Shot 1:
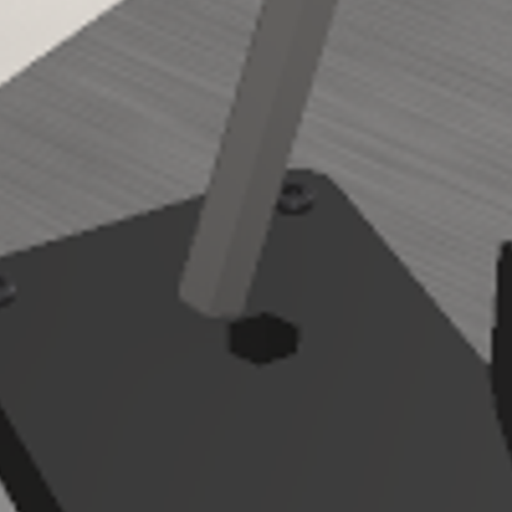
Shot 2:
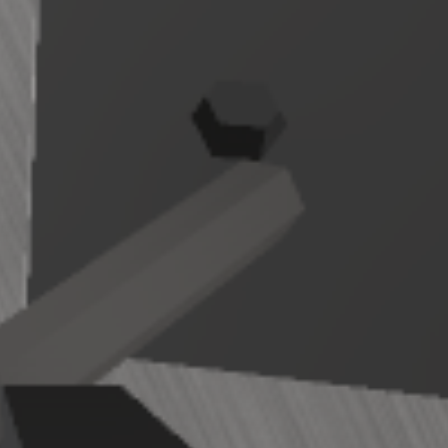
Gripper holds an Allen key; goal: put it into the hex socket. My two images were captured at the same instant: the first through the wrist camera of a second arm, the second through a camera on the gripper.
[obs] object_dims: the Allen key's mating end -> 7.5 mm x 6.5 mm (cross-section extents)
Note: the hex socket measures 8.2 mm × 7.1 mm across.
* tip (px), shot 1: x=209, y=299
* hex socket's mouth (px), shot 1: x=262, y=338
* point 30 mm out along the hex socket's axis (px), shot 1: x=246, y=92
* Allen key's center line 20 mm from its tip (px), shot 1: x=260, y=133
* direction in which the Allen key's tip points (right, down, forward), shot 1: [-0.20, 0.89, 0.40]
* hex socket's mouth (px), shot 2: x=238, y=120
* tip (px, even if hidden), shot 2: x=264, y=197
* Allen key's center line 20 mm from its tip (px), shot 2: x=168, y=267
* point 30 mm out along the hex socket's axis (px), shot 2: x=209, y=252
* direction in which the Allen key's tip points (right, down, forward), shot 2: [0.57, -0.21, 0.79]
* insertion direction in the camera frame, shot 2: [0.28, -0.28, 0.92]
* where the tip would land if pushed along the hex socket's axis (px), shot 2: x=265, y=193
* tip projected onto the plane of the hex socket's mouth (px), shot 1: x=210, y=309
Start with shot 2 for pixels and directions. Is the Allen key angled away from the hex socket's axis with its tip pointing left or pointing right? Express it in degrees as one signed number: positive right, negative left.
19
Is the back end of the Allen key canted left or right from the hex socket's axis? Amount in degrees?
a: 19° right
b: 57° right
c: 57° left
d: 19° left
d
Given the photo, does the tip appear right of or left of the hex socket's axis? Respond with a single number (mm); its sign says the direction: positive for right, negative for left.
3
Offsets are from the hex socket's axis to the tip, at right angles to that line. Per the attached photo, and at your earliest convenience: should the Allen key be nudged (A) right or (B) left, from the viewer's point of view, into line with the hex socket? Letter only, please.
B
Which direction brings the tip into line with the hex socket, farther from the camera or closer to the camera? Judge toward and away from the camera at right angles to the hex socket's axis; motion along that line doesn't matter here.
closer
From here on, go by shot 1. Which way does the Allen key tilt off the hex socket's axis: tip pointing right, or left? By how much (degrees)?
18° left
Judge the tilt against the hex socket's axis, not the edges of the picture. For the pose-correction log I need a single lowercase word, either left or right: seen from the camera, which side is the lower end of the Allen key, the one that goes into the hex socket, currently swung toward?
left
